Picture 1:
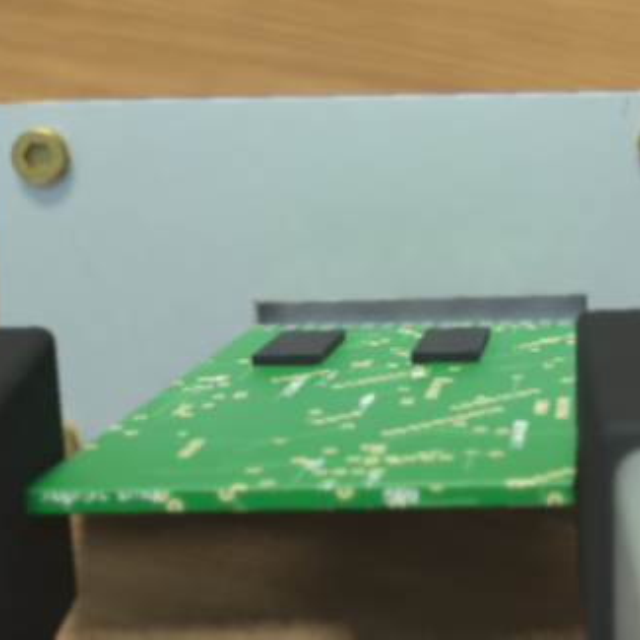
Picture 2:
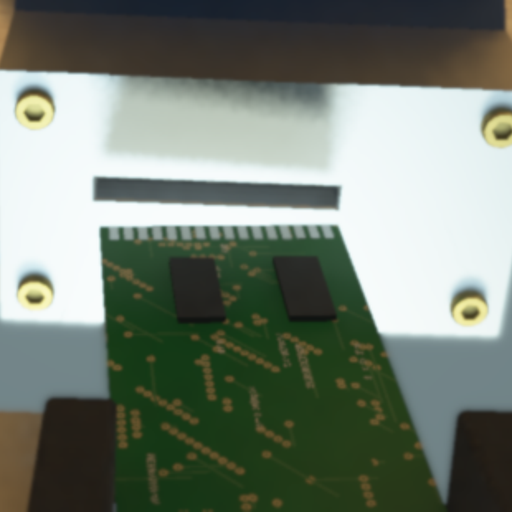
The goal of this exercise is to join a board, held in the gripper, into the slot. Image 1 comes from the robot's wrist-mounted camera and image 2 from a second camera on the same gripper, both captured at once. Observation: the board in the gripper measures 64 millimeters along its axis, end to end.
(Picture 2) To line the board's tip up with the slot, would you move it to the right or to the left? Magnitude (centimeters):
0.00 cm
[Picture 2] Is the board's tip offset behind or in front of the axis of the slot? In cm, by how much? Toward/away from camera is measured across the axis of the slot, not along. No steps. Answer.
behind, 0.01 cm
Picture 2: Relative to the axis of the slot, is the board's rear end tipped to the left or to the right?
right
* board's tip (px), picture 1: (420, 329)
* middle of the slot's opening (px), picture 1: (423, 315)
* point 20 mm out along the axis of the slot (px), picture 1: (416, 348)
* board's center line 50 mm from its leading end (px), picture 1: (336, 445)
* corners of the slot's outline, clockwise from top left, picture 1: (256, 303), (587, 294), (588, 328), (257, 337)
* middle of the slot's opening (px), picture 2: (216, 193)
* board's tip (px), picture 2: (219, 228)
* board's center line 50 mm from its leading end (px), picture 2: (273, 475)
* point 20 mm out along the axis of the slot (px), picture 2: (222, 267)
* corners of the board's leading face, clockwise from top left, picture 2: (98, 224), (338, 223), (337, 232), (98, 234)
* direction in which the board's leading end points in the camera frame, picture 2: [-0.08, -0.45, 0.89]
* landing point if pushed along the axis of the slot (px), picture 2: (216, 193)
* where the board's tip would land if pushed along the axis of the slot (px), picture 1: (423, 314)
